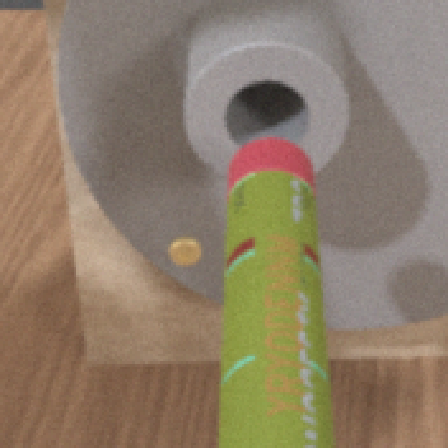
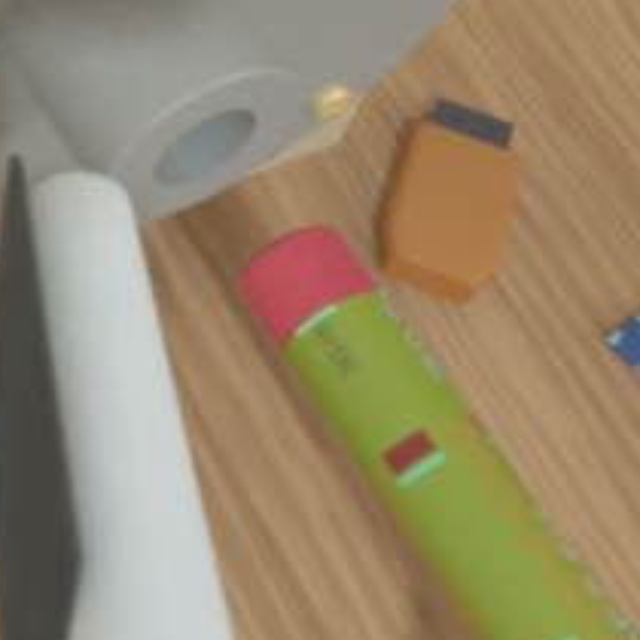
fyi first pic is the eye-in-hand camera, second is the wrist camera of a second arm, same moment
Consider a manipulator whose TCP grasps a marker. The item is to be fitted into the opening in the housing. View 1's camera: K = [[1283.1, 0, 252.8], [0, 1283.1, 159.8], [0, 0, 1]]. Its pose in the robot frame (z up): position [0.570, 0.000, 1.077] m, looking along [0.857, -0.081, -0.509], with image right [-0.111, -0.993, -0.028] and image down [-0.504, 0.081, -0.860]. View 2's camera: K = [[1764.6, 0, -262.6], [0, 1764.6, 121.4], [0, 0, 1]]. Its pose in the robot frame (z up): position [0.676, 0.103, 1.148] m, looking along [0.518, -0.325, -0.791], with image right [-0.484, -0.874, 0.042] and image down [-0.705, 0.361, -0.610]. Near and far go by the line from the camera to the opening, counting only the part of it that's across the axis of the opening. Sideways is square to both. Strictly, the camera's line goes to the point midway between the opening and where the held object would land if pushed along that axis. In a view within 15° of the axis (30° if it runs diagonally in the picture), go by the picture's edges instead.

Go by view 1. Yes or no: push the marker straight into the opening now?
Yes. It's lined up and straight, so slide it straight in.
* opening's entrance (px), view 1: (267, 118)
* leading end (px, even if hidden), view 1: (270, 171)
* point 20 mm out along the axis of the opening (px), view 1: (268, 179)
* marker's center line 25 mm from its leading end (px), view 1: (272, 262)
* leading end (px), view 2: (285, 255)
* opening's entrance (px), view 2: (205, 148)
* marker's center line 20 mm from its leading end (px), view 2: (380, 391)
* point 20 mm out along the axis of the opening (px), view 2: (293, 271)
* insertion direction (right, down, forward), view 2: [-0.39, -0.74, 0.55]
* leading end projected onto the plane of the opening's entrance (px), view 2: (207, 147)
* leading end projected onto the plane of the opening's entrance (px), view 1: (269, 118)

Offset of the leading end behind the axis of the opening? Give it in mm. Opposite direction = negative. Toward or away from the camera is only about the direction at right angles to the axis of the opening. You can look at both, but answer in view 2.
0.2
